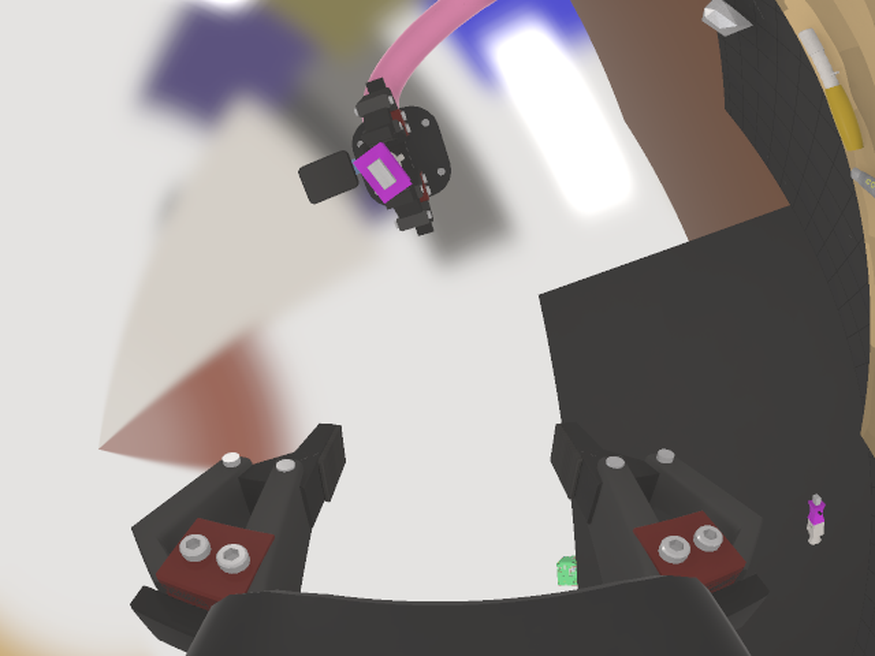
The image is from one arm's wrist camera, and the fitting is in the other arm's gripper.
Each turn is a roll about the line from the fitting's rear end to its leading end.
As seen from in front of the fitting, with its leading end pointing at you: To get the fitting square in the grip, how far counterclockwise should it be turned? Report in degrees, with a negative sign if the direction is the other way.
-17
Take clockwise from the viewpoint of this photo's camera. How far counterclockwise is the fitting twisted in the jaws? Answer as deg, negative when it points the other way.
+17
